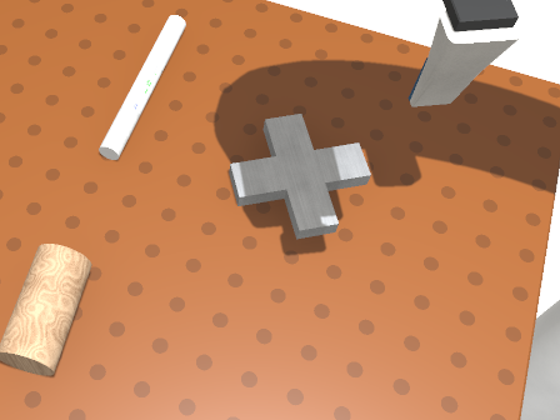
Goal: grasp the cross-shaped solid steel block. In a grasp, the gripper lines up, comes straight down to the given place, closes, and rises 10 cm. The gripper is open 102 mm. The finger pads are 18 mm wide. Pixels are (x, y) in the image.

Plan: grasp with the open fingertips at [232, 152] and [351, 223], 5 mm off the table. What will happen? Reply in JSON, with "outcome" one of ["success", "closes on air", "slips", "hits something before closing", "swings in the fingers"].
{"outcome": "success"}
